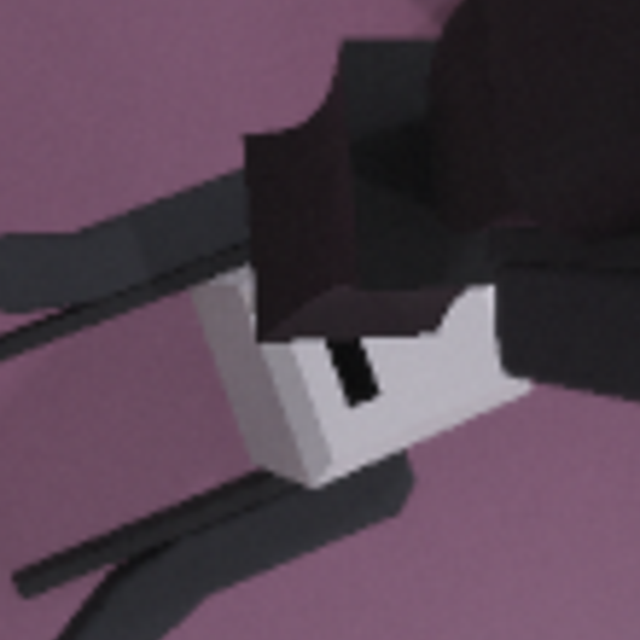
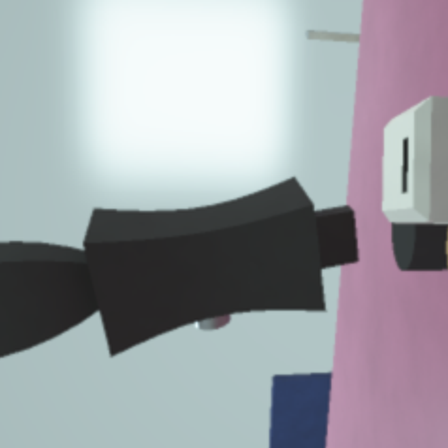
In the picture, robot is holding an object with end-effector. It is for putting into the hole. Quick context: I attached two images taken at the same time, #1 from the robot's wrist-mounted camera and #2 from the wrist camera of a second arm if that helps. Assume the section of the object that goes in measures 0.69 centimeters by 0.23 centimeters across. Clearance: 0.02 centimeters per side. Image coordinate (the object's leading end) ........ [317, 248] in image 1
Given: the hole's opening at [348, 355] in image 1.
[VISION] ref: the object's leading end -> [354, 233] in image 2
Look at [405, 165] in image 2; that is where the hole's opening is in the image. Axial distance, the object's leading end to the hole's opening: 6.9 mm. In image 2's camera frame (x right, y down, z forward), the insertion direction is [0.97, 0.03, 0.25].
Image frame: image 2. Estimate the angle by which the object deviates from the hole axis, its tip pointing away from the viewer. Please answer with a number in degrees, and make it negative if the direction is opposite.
+1
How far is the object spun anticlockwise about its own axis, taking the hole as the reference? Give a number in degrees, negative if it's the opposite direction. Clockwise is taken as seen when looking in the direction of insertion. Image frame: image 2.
-19
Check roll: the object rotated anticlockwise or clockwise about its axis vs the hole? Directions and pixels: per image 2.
clockwise
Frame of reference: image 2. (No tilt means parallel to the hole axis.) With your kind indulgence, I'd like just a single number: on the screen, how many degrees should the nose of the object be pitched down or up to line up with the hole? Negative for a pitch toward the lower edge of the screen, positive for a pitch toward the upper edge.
-11°
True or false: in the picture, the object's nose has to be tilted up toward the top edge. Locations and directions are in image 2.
False
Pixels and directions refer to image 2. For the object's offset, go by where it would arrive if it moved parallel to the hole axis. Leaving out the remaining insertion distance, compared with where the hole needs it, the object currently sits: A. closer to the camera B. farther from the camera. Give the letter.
A
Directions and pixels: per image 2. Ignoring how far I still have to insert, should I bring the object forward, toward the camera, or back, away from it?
I should bring it back.
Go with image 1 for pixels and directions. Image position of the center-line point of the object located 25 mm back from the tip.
[431, 177]
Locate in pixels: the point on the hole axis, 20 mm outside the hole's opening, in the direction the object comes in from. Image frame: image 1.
[460, 379]
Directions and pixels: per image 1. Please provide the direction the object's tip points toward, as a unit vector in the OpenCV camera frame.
[-0.24, 0.19, 0.95]
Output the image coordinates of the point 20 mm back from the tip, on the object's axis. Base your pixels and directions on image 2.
[189, 263]
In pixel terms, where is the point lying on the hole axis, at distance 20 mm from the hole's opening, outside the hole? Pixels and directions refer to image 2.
[247, 158]
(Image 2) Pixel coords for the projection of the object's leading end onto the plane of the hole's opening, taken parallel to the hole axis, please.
[407, 234]
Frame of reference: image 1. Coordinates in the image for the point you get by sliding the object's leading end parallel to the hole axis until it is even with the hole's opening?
[285, 245]
